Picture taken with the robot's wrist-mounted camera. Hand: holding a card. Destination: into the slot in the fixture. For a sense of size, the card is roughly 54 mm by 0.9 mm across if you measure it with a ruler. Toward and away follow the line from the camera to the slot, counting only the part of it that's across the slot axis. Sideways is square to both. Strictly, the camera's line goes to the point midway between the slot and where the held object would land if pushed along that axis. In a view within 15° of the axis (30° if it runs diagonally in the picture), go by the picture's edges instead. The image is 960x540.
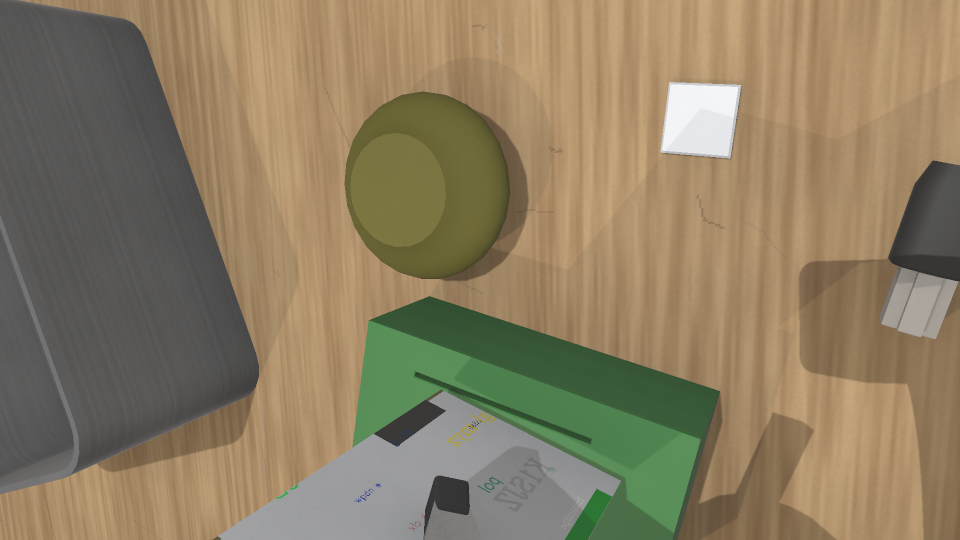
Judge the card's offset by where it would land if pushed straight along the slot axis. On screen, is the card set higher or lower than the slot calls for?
lower

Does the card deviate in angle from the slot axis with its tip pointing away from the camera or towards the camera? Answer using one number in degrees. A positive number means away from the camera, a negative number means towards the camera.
0.8

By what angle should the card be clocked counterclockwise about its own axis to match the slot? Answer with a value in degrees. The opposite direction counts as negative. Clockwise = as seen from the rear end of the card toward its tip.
6.2

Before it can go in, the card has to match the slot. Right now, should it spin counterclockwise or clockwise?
counterclockwise

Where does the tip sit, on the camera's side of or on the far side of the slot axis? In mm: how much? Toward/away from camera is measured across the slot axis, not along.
3.9 mm to the camera's side
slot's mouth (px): (497, 406)
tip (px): (526, 433)
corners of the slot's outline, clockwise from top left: (417, 372), (588, 438), (586, 443), (416, 377)
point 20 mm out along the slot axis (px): (463, 433)
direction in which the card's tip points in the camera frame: [0.44, -0.16, 0.89]
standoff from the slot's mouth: 4.1 mm
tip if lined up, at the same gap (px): (490, 411)
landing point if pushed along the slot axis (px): (531, 428)
